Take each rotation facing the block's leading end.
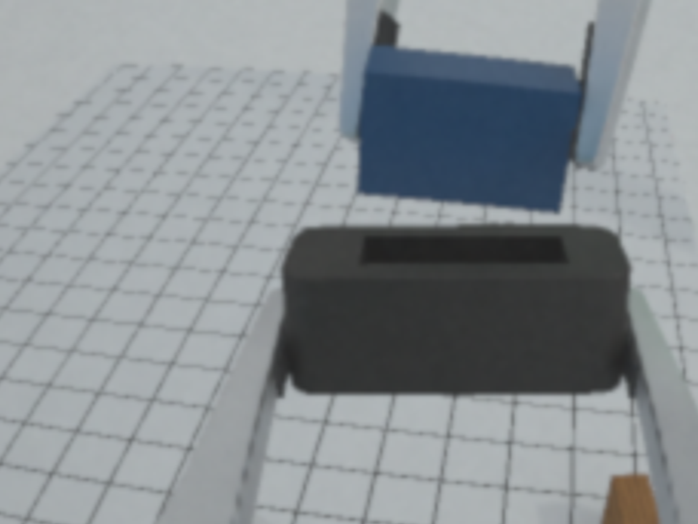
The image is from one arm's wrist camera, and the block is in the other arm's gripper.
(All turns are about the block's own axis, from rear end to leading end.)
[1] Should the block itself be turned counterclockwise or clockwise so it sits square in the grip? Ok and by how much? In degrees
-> Counterclockwise, 19 degrees
